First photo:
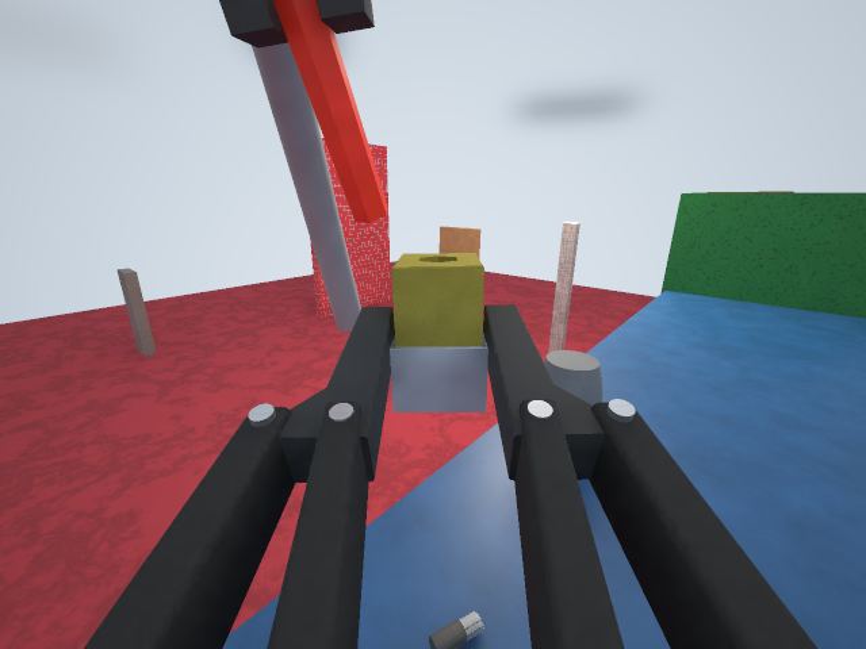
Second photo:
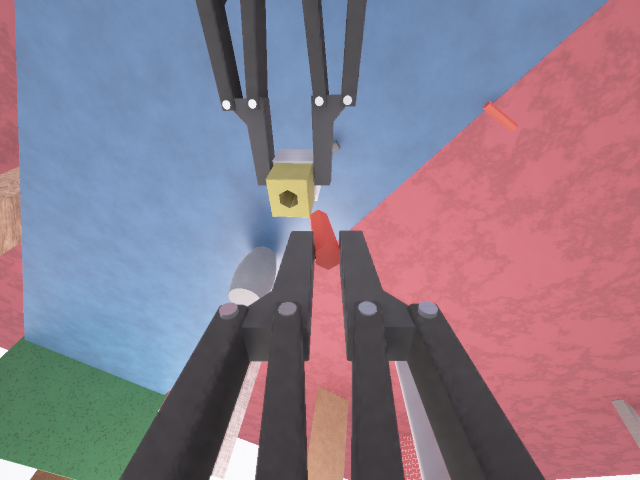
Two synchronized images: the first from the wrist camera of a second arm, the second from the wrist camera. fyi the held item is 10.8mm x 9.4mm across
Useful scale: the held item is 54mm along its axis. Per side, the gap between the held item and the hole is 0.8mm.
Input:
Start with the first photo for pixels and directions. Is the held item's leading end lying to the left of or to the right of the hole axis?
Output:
Left
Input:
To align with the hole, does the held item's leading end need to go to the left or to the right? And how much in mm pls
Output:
18.6 mm right
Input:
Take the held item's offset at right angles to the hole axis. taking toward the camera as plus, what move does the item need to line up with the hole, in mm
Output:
+6.5 mm
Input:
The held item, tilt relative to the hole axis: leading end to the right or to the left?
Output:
Right
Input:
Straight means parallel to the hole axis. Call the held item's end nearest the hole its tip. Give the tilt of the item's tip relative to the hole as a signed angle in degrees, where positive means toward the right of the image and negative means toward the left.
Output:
+13.4°
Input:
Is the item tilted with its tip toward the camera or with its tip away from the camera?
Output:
It's tilted 18.3° with its tip away from the camera.
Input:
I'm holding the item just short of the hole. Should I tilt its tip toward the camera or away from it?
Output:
Toward the camera.
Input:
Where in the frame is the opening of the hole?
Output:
(438,259)
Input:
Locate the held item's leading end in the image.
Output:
(372,215)
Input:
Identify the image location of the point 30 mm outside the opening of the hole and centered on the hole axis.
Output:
(437,144)
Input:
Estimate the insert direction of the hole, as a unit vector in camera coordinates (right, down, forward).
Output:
[0.02, 0.95, 0.31]
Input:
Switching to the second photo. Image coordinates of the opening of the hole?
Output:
(288,199)
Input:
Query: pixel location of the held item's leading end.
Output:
(318,218)
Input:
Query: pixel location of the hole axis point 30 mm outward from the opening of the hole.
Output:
(276,230)
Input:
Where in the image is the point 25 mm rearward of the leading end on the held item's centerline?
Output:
(322,232)
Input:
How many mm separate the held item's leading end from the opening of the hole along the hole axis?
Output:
12.2 mm
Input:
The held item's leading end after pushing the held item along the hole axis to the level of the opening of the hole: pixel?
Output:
(321,206)
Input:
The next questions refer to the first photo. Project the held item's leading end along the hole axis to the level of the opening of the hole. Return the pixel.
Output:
(374,257)
